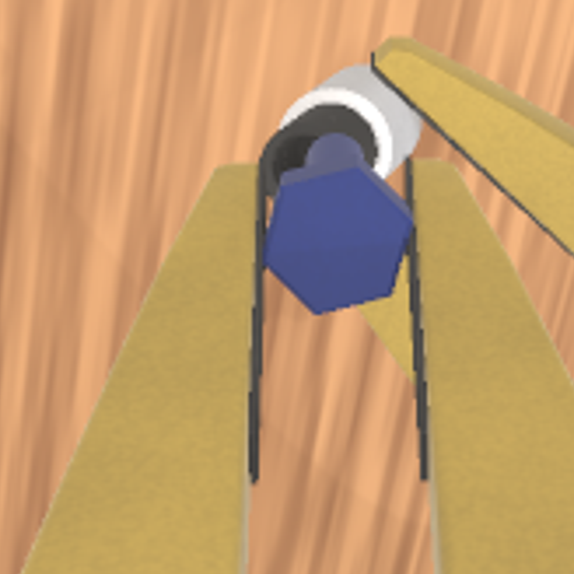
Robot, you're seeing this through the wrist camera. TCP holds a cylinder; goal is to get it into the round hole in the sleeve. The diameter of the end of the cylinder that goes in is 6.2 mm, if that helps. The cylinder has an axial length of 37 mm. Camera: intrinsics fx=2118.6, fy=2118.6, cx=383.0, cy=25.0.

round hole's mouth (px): (305,170)
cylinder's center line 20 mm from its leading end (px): (336,201)
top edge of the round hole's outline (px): (305,136)
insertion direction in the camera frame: [0.20, -0.14, 0.97]
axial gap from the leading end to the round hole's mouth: 2 mm
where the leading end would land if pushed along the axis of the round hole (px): (340,157)
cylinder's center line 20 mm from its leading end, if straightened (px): (289,202)

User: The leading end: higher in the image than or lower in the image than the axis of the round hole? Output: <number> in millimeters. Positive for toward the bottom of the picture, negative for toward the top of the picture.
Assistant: -2

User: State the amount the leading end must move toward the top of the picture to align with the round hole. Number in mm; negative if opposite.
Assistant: -2

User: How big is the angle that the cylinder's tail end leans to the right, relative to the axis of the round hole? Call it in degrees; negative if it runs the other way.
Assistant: 13

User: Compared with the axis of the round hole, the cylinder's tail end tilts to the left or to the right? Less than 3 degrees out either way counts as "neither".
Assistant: right
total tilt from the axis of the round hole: 13 degrees
